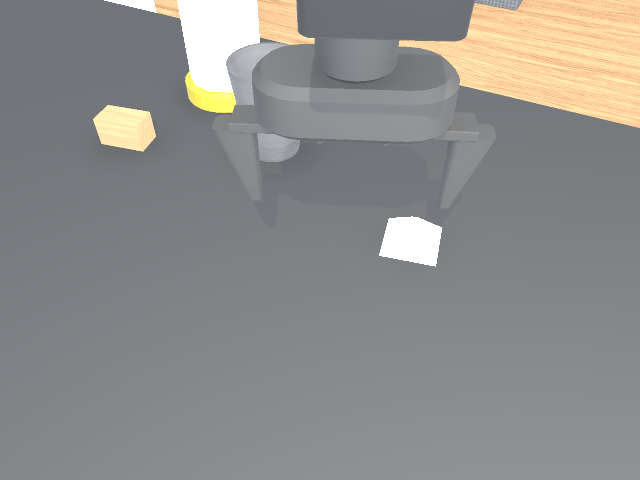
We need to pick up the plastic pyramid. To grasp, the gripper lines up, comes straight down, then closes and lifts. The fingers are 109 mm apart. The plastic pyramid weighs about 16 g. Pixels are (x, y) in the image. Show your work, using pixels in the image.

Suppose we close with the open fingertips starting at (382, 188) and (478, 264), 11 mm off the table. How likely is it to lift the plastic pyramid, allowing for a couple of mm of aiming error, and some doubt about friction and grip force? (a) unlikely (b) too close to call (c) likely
Way in: clear.
The fingers overlap it by 6 mm from their tips.
They meet a corner or a slope.
That's too steep for friction to hold.
Answer: a
